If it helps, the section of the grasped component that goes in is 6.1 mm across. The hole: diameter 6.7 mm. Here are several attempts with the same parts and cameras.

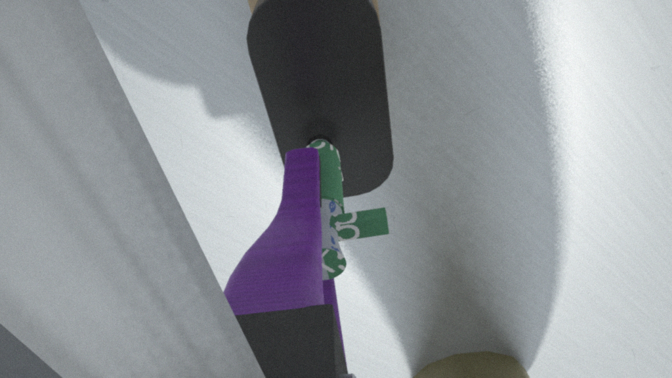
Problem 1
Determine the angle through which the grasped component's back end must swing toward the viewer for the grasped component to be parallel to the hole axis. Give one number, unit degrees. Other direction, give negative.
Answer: 0
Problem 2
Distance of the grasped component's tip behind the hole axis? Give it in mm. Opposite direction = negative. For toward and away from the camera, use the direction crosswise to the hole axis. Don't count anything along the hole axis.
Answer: 0

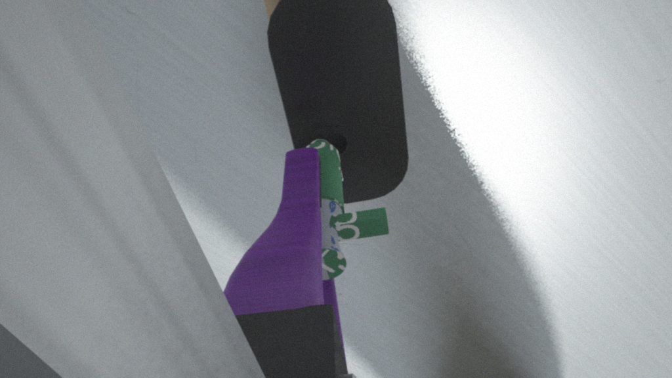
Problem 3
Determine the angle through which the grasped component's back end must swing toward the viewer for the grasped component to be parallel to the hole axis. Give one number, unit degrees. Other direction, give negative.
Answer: +8
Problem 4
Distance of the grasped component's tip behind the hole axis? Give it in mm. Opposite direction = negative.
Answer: 0

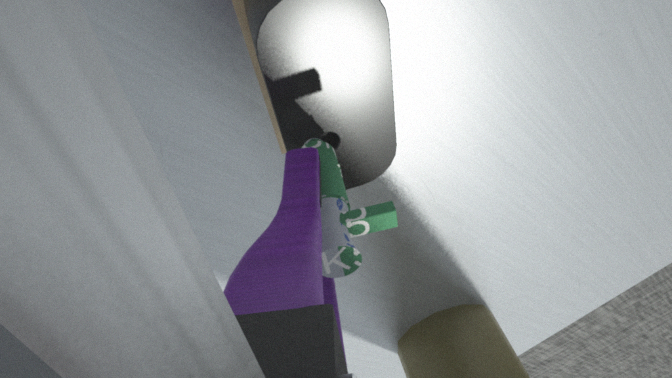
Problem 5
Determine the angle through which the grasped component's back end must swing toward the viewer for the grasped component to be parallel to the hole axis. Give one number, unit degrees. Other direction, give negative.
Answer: -5

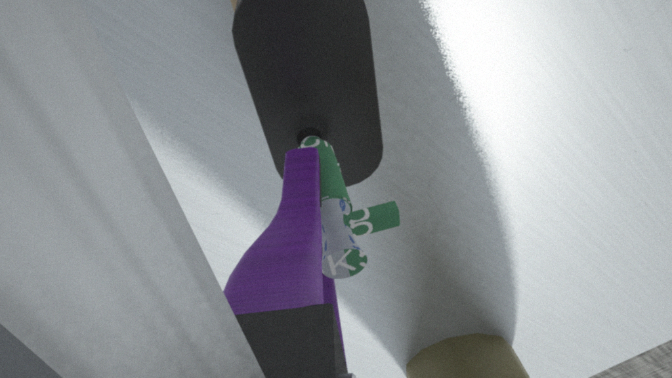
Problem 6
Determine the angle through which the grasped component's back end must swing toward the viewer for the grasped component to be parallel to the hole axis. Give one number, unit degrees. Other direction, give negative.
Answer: +2
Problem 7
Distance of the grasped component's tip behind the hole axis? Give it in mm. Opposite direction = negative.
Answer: +1

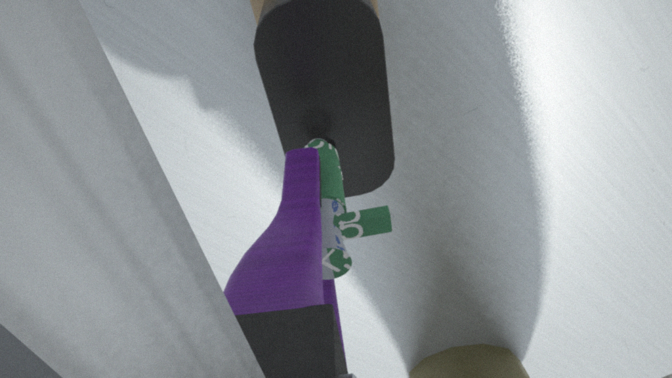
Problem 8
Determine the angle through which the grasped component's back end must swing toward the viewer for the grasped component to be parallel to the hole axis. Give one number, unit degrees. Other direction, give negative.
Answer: 0
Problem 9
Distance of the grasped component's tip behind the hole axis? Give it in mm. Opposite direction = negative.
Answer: -3

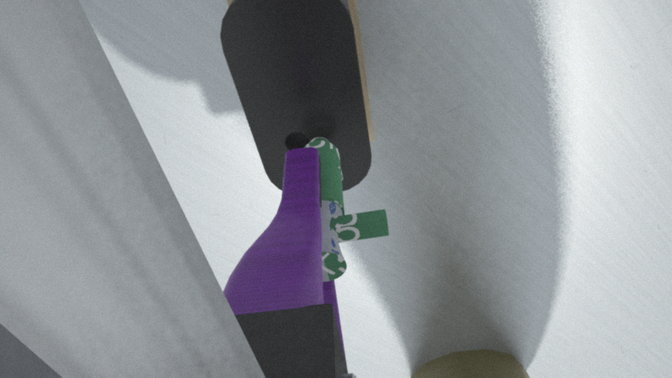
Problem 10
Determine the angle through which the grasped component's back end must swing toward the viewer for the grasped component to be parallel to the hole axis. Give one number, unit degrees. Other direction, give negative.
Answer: +2
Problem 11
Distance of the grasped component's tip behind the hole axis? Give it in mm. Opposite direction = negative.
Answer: -1

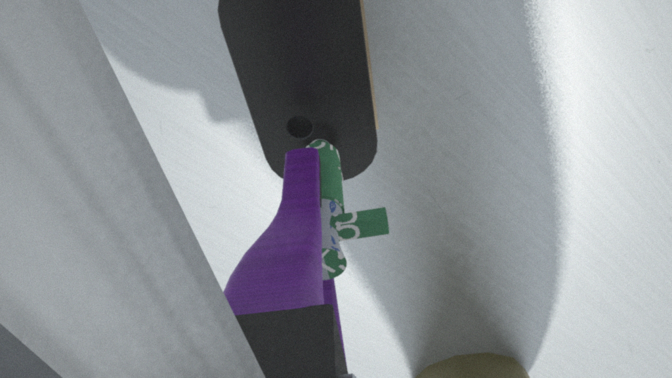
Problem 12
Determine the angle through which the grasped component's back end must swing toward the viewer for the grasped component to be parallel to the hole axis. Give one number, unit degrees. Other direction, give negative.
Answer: 0
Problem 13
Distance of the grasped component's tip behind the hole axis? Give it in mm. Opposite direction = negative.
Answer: +6

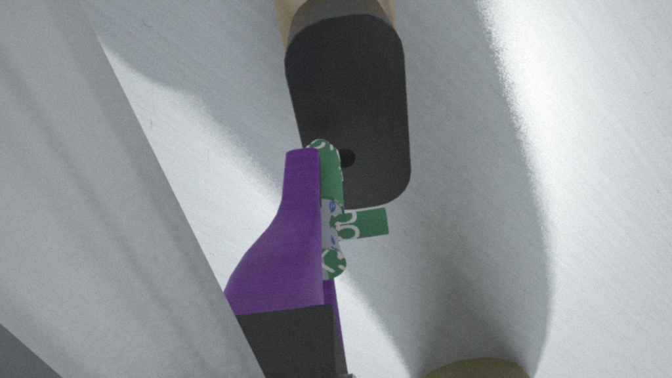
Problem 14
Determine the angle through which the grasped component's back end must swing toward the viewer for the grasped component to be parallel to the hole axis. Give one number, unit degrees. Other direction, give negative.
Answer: +3
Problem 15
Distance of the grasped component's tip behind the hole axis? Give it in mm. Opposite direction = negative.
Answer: -8
